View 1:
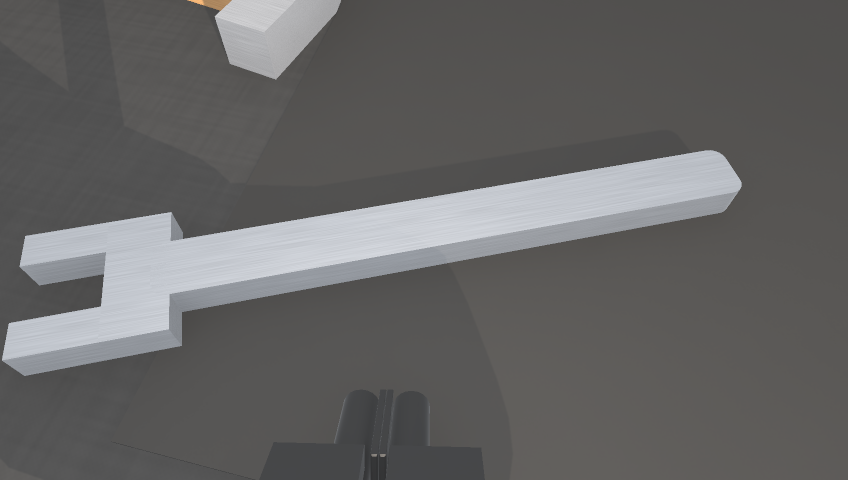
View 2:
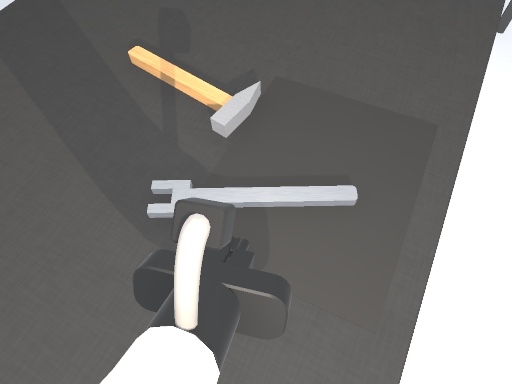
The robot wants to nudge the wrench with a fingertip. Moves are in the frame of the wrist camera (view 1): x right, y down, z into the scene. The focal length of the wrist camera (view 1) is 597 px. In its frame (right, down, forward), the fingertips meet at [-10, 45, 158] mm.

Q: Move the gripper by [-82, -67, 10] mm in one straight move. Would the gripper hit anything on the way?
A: No.

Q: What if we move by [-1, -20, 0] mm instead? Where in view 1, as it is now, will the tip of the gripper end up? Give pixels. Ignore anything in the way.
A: [383, 332]

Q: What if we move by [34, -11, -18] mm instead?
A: [526, 385]
